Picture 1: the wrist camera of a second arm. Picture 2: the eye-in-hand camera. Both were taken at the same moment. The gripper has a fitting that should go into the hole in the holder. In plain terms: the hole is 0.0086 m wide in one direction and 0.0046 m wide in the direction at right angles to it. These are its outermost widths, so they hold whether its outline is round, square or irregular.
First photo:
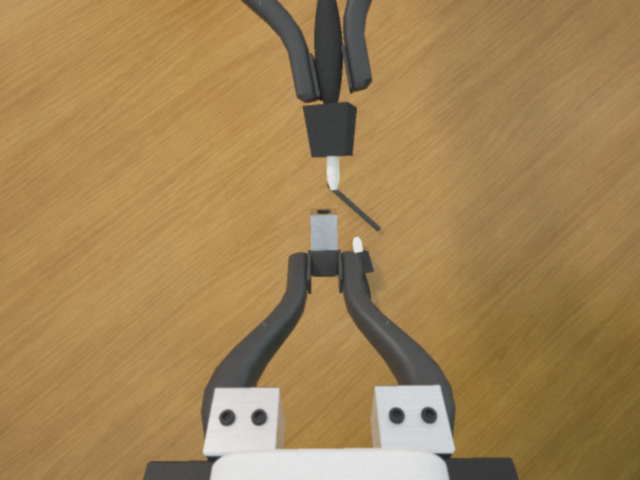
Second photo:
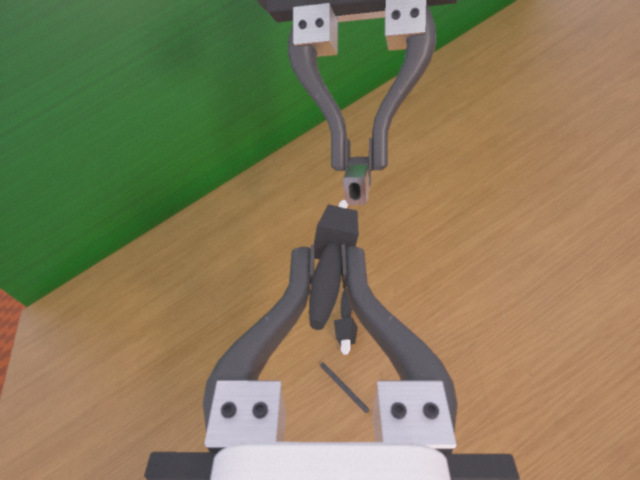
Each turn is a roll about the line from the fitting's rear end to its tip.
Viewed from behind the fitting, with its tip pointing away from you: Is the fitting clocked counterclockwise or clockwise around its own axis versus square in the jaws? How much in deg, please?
clockwise, 9 degrees
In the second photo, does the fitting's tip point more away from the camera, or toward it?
away
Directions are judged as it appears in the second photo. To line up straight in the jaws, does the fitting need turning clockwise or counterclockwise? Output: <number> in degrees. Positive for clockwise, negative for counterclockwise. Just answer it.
-9
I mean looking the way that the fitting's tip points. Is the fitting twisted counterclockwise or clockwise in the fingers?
clockwise
